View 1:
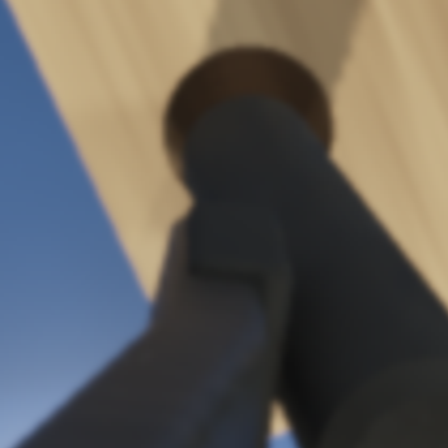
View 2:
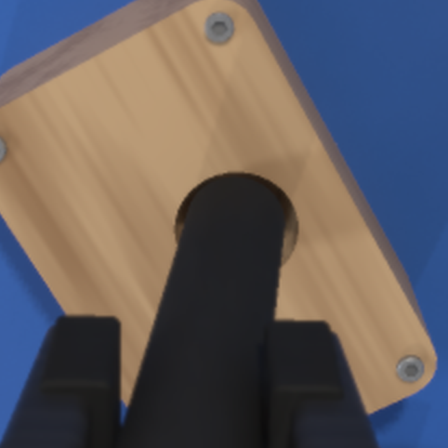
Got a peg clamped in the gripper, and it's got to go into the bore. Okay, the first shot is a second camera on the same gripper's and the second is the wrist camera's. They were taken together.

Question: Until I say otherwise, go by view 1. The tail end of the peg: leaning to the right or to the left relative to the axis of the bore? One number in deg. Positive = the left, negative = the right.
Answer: -6
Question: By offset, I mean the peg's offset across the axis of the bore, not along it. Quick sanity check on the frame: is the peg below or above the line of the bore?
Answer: Below
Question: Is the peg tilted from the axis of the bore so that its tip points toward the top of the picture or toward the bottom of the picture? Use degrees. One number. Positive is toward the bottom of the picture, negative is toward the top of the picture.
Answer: -1
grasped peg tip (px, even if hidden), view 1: [246, 157]
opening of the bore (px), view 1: [248, 131]
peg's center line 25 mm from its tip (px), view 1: [282, 218]
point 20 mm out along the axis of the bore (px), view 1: [257, 173]
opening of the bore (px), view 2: [236, 229]
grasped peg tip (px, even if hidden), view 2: [236, 218]
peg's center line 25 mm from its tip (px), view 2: [223, 281]
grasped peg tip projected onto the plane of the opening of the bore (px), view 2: [236, 214]
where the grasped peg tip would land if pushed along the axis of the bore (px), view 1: [246, 154]
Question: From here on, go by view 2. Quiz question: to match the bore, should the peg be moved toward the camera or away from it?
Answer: Away from it
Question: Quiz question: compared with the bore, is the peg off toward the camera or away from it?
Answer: Toward it
